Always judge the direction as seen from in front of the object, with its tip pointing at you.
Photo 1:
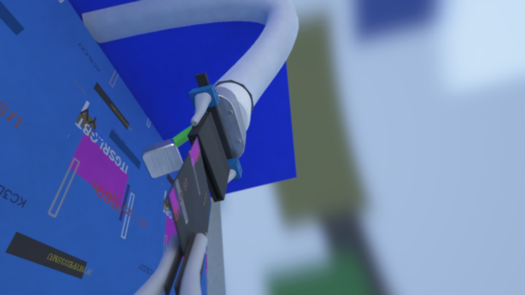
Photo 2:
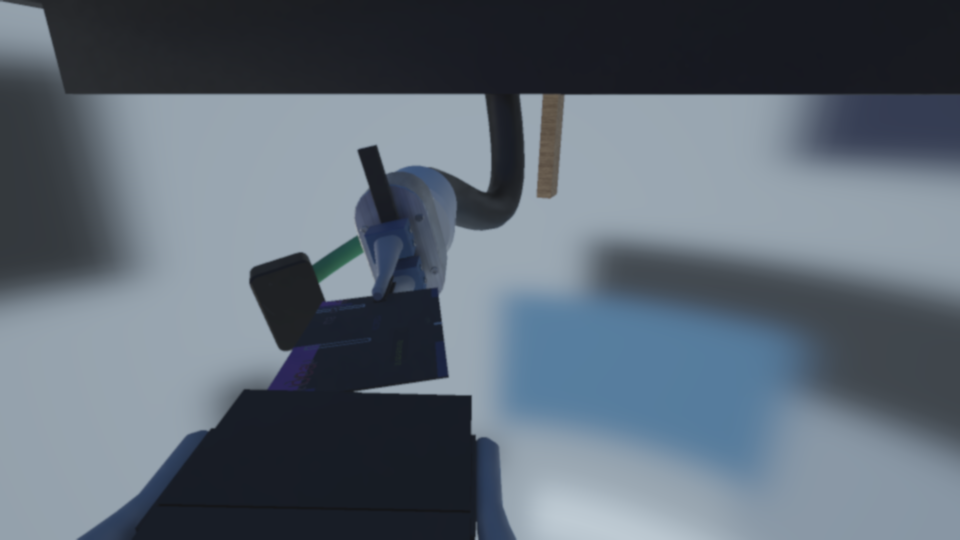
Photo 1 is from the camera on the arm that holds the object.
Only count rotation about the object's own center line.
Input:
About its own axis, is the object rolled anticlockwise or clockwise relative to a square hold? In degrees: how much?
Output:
clockwise, 8 degrees
